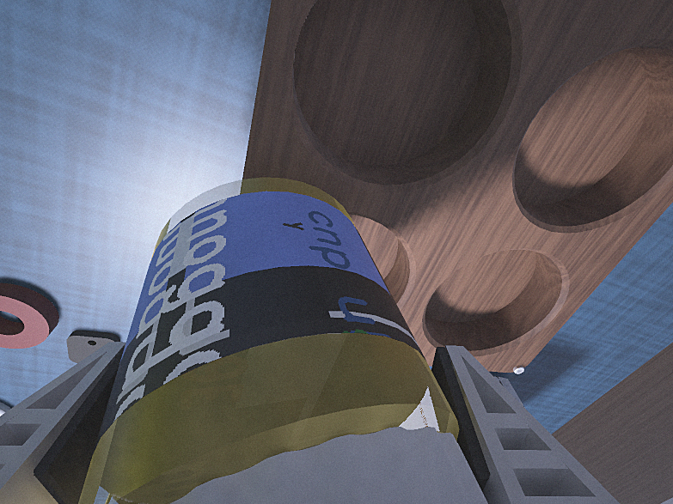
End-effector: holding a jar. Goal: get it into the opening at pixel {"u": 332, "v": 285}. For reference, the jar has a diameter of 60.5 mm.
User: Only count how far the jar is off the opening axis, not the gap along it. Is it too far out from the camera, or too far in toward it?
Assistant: Too far in toward the camera, 26.3 mm.
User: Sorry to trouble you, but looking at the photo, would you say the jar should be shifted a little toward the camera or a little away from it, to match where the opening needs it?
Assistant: away
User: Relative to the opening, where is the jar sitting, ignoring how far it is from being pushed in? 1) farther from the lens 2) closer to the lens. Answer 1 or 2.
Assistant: 2
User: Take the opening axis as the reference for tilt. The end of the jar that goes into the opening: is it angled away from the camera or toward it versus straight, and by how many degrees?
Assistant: Toward the camera, 5°
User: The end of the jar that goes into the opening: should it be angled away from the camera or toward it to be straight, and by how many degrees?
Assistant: Away from the camera, 5°
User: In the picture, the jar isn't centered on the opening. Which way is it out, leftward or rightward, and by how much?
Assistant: Leftward, 23.9 mm
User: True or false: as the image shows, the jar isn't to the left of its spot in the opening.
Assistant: False
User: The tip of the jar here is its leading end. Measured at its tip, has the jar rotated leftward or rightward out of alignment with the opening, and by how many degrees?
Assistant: Leftward, 10°
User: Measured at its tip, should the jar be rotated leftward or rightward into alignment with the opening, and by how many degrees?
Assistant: Rightward, 10°
